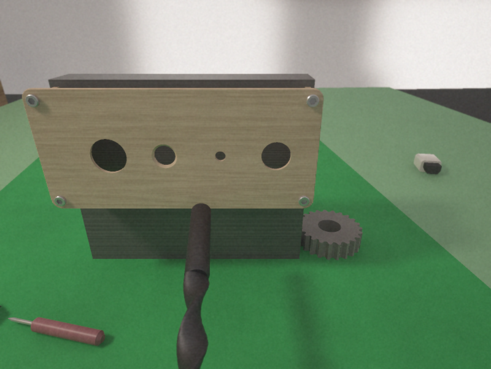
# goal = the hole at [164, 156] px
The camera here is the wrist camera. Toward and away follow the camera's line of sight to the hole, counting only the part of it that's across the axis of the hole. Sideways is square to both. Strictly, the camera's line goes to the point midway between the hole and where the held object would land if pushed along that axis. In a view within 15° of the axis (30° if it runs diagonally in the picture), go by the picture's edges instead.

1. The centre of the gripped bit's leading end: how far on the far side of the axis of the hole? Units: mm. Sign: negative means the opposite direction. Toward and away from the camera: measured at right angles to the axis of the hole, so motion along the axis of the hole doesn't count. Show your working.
Leading end at (201, 210), hole at (164, 156)
Gap along the axis ≈ 7.8 mm
Pushed straight in, it lands at (203, 203)
Its miss has a component of 29.7 px further from the camera
Scale that way ≈ 1.69 px/mm
Offset = 29.7 / 1.69 = 17.6 mm
Answer: 17.6

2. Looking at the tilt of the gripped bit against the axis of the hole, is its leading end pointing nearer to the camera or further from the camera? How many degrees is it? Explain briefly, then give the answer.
Leading end at (201, 210)
50 mm back along its center line: (196, 282)
If it were straight, that would be at (185, 275)
The difference has a component of 3.6 px further from the camera
At about 2.01 px/mm, that's 3.6 / 2.01 = 1.8 mm
Its rear end leans asin(1.8 / 50) = 2° that way, so its leading end points nearer to the camera
Answer: 2° nearer

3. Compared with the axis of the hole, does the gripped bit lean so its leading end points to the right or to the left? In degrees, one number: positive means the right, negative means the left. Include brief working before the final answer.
Leading end at (201, 210)
50 mm back along its center line: (196, 282)
If it were straight, that would be at (185, 275)
The difference has a component of 12.9 px to the right
At about 2.54 px/mm, that's 12.9 / 2.54 = 5.1 mm
Its rear end leans asin(5.1 / 50) = 6° that way, so its leading end points to the left
Answer: -6

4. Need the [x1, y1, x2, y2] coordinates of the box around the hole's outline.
[153, 146, 175, 166]

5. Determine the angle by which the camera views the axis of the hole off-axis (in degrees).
25

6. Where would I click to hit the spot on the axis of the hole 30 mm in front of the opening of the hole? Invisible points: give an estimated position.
(148, 181)

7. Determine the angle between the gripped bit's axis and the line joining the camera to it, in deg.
34

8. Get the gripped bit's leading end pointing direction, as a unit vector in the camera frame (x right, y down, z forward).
[-0.08, -0.50, 0.86]

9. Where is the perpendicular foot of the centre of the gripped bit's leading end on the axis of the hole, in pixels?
(160, 162)

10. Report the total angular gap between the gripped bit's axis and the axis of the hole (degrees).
6
